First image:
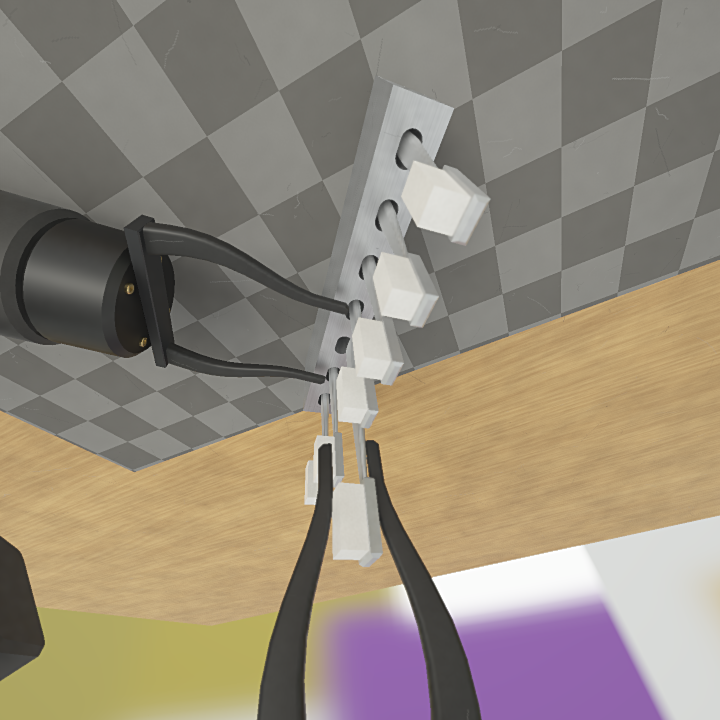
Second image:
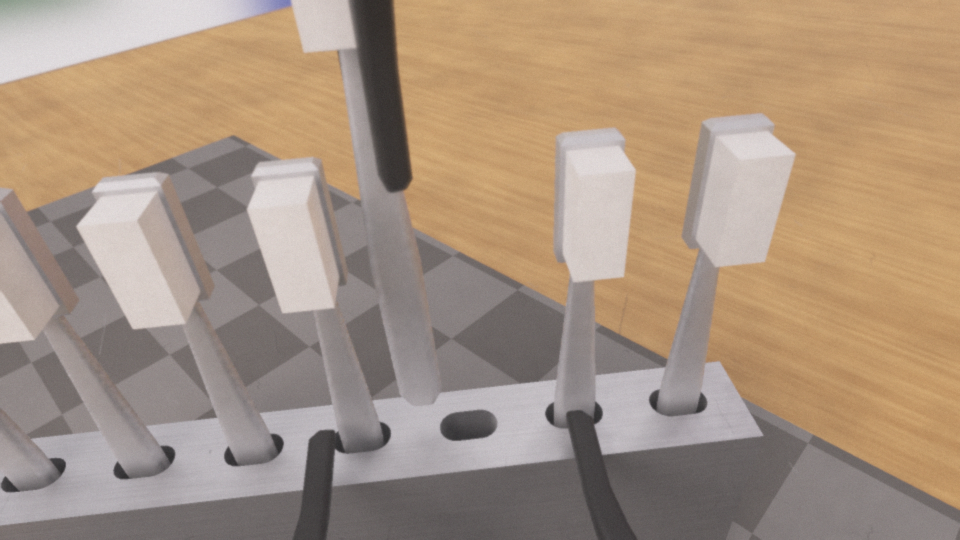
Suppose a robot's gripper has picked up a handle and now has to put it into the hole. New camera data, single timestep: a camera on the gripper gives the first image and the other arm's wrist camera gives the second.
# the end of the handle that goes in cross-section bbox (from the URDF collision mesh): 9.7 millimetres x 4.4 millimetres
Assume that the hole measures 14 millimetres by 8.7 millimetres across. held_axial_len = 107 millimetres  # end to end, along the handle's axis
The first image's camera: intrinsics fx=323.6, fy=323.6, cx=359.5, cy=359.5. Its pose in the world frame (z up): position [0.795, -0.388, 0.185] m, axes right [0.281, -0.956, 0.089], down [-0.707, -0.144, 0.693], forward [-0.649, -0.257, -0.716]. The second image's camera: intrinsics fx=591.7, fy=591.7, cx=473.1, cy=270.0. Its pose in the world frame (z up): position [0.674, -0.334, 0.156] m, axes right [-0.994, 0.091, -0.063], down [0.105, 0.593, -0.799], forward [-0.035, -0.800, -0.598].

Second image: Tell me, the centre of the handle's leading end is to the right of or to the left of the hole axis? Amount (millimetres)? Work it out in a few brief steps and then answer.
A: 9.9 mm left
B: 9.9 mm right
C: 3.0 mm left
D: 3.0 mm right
Leading end at (422, 401), hole at (468, 424)
Gap along the axis ≈ 8.4 mm
Pushed straight in, it lands at (426, 424)
Its miss has a component of 41.3 px left
Scale that way ≈ 4.16 px/mm
Offset = 41.3 / 4.16 = 9.9 mm
=> A

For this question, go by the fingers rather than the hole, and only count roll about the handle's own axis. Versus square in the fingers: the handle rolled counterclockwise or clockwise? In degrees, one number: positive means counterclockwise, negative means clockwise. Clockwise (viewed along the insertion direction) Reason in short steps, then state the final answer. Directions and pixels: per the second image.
Across its leading end, its midline runs from (410, 402) to (435, 400)
Square in the fingers, that would run from (411, 405) to (434, 397)
So it's rolled about 19° clockwise
=> -19

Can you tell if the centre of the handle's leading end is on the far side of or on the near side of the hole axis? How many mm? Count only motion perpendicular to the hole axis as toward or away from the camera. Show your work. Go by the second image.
The second image: leading end at (422, 401), hole at (468, 424)
The first image: leading end at (351, 342), hole at (343, 345)
Let g be the gap along the axis, d the offset away from the second image's camera, and s the offset to the right in the second image
s ≈ -9.9 mm
In the second image it looks 6.5 mm out along the axis: 0.63 g + 0.78 d + 0.04 s = 6.5
In the first image it looks 4.6 mm across the axis (right is positive): 0.97 d - 0.25 s = 4.6
Solving: g = 8.2 mm, d = 2.2 mm
=> far side, 2.2 mm

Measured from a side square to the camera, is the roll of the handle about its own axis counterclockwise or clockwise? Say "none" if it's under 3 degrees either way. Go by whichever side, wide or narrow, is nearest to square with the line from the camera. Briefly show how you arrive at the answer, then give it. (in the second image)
Across its leading end, its midline runs from (410, 402) to (435, 400)
Square to the camera, that would run from (410, 404) to (435, 398)
So it's rolled about 10° clockwise
=> clockwise

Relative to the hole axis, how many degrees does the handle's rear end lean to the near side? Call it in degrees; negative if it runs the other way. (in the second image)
1

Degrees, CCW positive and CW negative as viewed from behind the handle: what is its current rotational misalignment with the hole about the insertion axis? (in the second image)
-3°

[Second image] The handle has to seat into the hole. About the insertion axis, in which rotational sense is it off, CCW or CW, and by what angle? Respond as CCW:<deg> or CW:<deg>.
CW:3
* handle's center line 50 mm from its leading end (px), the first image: (357, 415)
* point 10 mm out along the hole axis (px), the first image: (344, 357)
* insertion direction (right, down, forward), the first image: [-0.09, -0.69, 0.72]
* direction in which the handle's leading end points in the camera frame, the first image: [-0.08, -0.68, 0.73]
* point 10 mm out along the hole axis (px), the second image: (465, 397)
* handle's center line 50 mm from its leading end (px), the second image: (387, 221)
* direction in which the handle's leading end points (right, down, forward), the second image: [0.08, 0.79, 0.61]
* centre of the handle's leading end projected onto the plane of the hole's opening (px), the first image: (350, 332)

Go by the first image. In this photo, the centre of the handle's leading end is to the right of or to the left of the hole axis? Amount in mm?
right, 4.7 mm

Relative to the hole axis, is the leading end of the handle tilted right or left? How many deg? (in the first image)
right, 1 degree
